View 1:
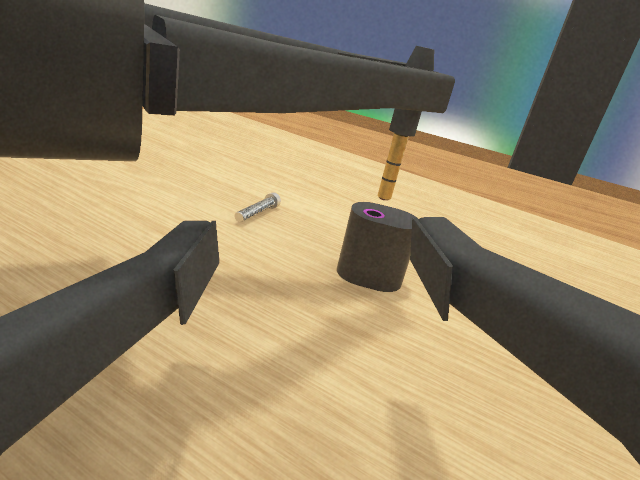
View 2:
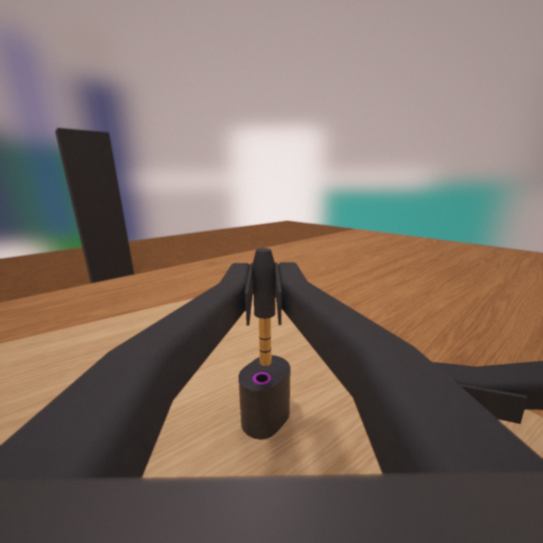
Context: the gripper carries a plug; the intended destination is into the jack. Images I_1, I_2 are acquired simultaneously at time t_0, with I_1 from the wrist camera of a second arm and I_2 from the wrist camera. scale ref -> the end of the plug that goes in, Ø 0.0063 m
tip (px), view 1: [383, 198]
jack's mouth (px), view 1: [374, 213]
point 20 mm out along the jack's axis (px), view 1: [385, 171]
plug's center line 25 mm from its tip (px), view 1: [398, 144]
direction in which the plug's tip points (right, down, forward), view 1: [-0.19, 0.88, 0.43]
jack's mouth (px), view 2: [261, 378]
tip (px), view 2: [265, 363]
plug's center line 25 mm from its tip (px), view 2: [264, 322]
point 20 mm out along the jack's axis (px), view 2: [261, 346]
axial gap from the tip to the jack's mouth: 8 mm
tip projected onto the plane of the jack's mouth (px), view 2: [265, 376]
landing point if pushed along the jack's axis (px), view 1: [379, 215]
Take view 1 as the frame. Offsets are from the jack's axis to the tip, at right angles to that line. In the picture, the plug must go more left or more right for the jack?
More left
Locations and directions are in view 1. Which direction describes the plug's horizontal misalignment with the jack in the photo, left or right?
Right
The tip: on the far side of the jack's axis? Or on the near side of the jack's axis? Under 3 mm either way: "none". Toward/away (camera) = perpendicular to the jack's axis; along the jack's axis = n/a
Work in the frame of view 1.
none
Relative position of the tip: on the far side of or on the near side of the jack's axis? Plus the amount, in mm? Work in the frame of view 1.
1 mm to the near side
